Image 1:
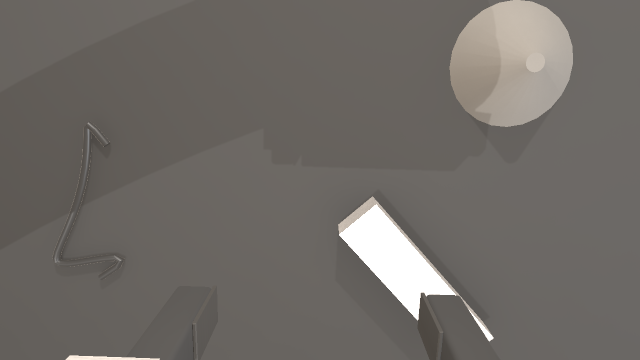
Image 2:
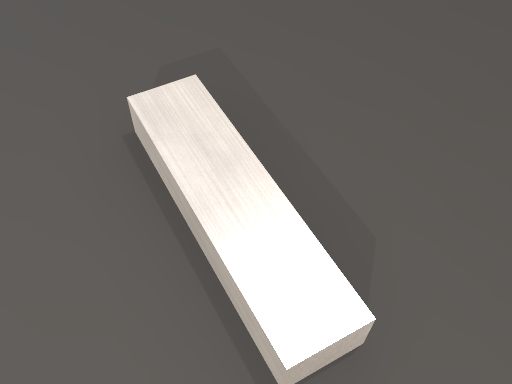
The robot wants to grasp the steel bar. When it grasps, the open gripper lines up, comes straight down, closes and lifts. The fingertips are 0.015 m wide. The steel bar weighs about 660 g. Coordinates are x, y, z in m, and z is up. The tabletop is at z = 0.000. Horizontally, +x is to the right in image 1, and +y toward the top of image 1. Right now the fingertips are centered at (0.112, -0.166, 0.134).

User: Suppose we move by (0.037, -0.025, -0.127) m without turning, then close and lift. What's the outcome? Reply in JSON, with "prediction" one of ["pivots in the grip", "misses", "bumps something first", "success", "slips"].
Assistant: {"prediction": "pivots in the grip"}

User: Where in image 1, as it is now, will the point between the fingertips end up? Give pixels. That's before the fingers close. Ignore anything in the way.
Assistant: (374, 243)

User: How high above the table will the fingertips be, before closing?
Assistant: 0.007 m
